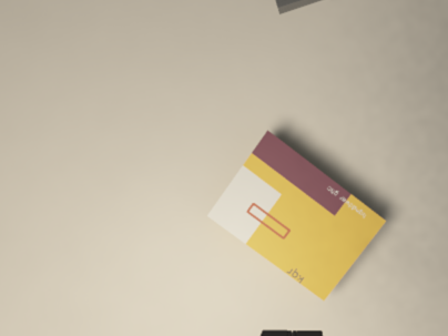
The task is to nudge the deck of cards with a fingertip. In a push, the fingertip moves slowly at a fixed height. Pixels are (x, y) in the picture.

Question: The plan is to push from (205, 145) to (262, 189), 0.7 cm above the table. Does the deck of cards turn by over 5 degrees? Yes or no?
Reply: No

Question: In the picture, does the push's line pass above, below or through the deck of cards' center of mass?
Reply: Through it

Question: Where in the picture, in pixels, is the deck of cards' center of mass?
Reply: (297, 217)
